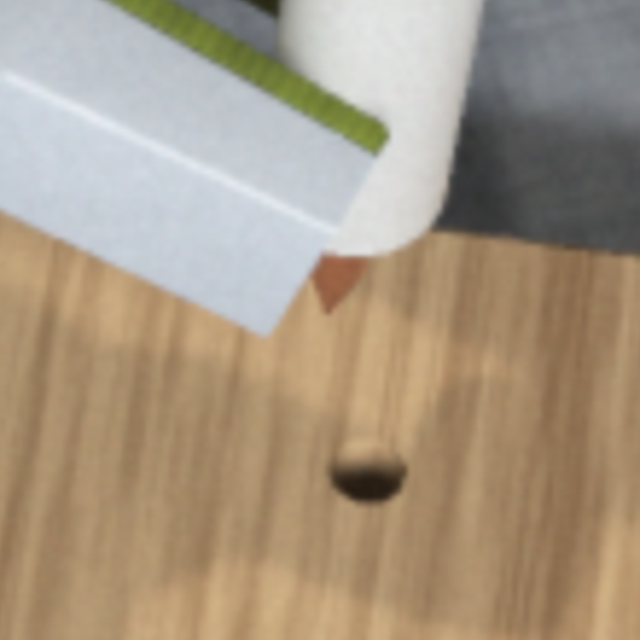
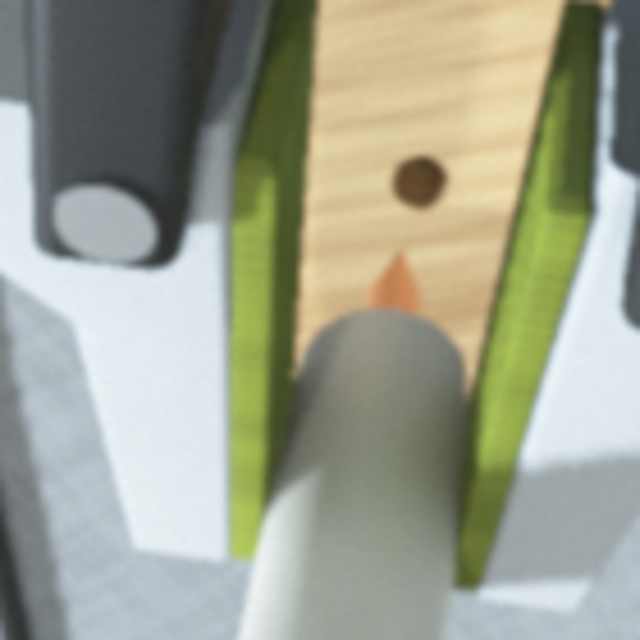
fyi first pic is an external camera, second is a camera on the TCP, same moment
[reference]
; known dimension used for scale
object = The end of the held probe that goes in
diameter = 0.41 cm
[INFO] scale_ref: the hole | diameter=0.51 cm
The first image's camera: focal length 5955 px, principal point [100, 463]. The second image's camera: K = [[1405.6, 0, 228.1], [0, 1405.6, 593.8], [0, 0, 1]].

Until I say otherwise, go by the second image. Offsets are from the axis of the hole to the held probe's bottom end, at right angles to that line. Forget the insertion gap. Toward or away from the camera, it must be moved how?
Away from the camera
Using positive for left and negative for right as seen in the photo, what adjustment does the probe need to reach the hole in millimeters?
-1 mm
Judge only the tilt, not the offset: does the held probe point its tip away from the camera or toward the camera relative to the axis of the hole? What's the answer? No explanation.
toward
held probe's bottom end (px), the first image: [327, 310]
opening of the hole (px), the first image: [367, 471]
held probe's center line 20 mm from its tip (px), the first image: [358, 136]
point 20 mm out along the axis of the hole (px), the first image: [383, 304]
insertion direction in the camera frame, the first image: [-0.01, 0.53, 0.85]
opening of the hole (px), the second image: [420, 183]
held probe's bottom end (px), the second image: [401, 253]
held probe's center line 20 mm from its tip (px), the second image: [376, 419]
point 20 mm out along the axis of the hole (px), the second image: [403, 306]
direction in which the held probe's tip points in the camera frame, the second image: [0.16, -0.72, 0.67]
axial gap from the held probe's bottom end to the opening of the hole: 0.018 m
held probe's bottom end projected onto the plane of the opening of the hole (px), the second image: [416, 145]
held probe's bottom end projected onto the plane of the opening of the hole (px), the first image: [315, 460]
